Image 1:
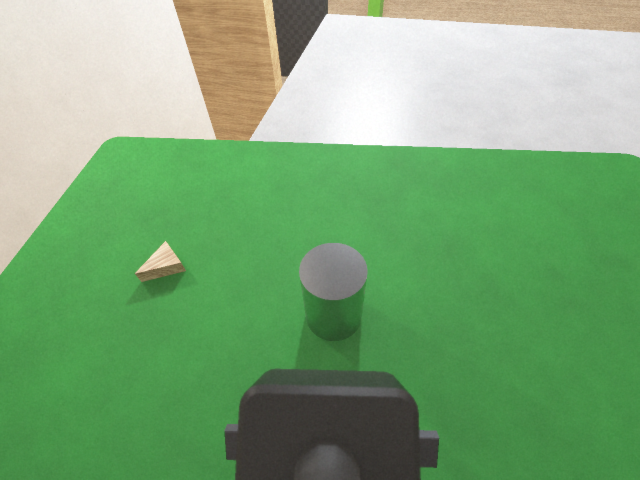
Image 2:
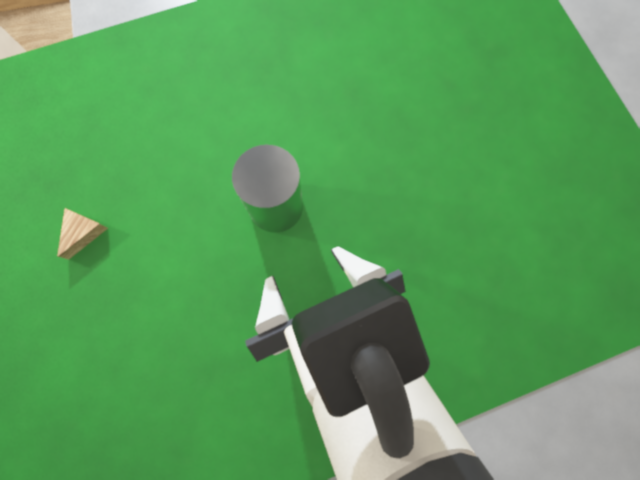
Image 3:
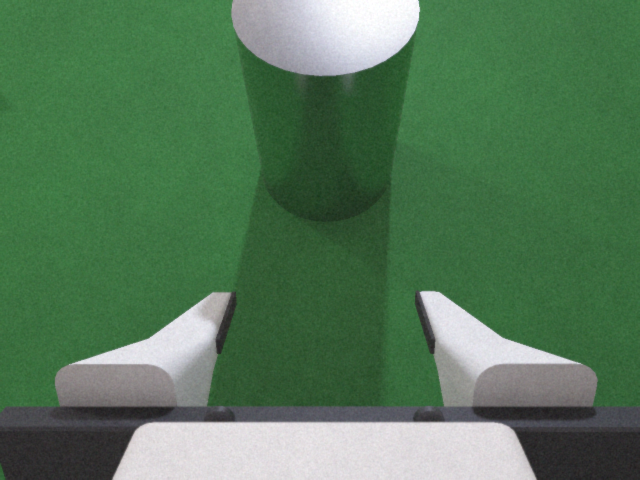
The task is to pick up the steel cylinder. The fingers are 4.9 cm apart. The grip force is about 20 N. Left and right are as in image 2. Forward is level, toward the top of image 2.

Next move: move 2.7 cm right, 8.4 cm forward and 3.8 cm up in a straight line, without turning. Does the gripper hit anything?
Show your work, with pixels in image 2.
Path of the gripper's tip: [302, 264] to [338, 143]
Height above the table: 2.2 cm to 6.0 cm
After 5.4 cm, a finger hits the steel cylinder at [285, 212].
Answer: Yes.
